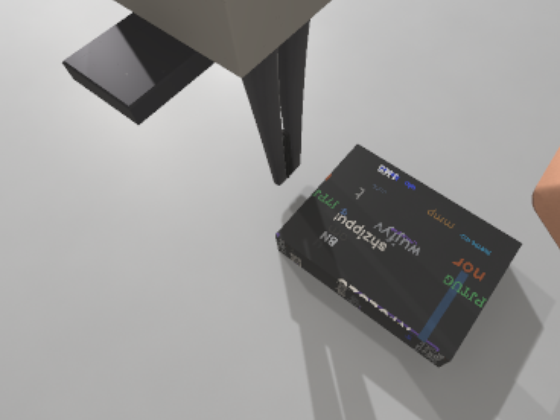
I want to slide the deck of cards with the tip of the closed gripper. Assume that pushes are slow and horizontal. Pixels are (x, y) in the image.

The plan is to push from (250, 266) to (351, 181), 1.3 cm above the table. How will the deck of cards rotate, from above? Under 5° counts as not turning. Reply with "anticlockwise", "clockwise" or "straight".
clockwise
